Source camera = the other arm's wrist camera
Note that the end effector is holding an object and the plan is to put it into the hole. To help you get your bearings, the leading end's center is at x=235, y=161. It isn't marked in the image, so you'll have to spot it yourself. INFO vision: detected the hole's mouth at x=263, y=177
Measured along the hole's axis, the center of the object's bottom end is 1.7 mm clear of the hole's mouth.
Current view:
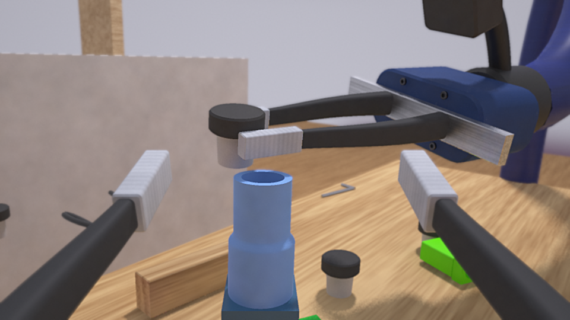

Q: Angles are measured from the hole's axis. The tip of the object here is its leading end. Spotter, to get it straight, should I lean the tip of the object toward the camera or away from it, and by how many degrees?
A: Toward the camera, 10°
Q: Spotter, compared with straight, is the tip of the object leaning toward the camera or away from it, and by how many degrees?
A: Away from the camera, 10°
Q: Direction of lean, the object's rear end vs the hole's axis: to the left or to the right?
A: right
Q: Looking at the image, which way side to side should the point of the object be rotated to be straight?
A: Right
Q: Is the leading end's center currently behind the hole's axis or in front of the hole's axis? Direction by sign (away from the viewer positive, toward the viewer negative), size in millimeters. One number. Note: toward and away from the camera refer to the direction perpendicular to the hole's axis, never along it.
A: +23
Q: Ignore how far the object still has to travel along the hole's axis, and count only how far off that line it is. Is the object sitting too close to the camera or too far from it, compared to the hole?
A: Too far
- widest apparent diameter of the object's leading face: 36 px
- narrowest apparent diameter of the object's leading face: 14 px
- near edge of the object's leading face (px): x=234, y=168
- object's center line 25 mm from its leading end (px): x=237, y=114
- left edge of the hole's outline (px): x=241, y=176
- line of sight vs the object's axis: 66°
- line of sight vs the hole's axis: 75°
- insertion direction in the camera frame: [-0.03, 0.97, 0.23]
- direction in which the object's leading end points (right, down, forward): [-0.08, 0.92, 0.39]
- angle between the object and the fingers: 90°
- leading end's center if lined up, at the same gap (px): x=263, y=173
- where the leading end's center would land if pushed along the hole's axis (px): x=235, y=164
